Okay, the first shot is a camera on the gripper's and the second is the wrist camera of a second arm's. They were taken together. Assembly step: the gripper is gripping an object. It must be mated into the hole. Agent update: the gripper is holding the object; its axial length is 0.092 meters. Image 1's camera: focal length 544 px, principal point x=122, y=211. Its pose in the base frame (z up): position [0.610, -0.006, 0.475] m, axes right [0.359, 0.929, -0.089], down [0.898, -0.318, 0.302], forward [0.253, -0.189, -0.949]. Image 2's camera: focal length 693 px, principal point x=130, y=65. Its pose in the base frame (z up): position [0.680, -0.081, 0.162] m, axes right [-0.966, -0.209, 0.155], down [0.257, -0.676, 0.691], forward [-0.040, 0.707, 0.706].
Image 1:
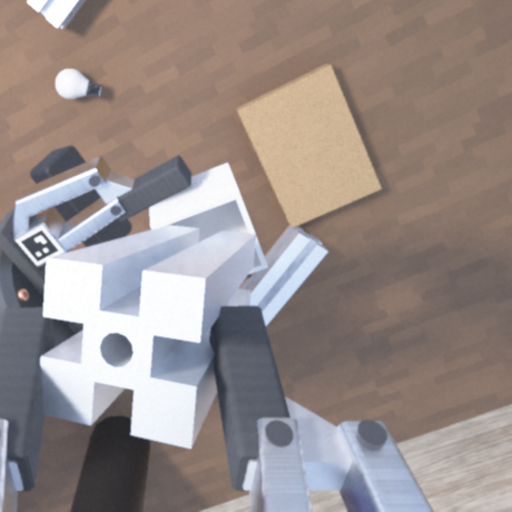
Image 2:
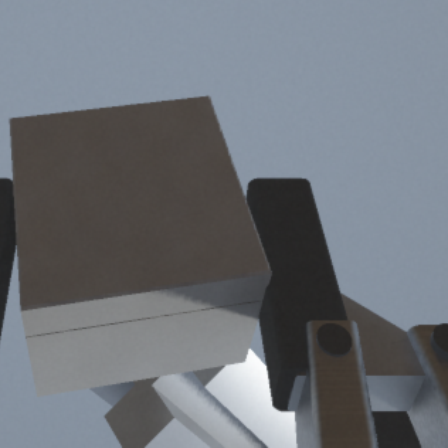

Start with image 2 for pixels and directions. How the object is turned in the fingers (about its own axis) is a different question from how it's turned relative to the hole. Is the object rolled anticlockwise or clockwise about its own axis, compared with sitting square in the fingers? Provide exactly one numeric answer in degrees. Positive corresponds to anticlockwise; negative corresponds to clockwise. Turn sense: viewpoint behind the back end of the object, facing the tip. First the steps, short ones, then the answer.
Across its tip, its midline runs from x=95, y=401 to x=202, y=295
Square in the fingers, that would run from x=92, y=396 to x=205, y=299
So it's rolled about 5° clockwise
Answer: -5

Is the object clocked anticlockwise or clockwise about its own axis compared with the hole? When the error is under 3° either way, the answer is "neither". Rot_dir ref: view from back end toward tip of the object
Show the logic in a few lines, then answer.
Across its tip, its midline runs from x=95, y=401 to x=202, y=295
Matched to the hole, that would run from x=87, y=375 to x=214, y=319
So it's rolled about 24° clockwise
Answer: clockwise

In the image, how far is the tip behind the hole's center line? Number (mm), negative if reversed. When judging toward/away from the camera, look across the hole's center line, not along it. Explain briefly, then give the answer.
Image 2: tip at x=149, y=347, hole at x=126, y=283
Image 1: tip at x=207, y=273, hole at x=210, y=247
Let g be the gap along the axis, d the offset away from image 2's camera, and s the offset to the right in image 2
s ≈ 5.2 mm
In image 2 it looks 12.4 mm out along the axis: 0.49 g - 0.87 d + 0.03 s = 12.4
In image 1 it looks -2.9 mm across the axis (right is positive): 0.93 d - 0.37 s = -2.9
Solving: g = 23.1 mm, d = -1.0 mm
Answer: -1.0

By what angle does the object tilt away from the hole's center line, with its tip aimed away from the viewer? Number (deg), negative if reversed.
1

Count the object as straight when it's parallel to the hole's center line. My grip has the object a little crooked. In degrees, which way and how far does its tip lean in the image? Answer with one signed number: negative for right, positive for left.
30°

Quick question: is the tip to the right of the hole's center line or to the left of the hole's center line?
right
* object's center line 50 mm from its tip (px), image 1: x=172, y=302
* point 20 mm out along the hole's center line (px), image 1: x=217, y=276
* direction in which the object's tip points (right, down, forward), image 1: [0.33, -0.04, 0.94]
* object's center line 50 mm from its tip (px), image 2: x=243, y=434
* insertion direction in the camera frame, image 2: [0.02, -0.73, -0.69]
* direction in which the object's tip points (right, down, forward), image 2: [-0.48, -0.66, -0.58]
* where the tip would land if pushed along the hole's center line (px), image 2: x=154, y=290
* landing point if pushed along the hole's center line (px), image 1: x=200, y=239
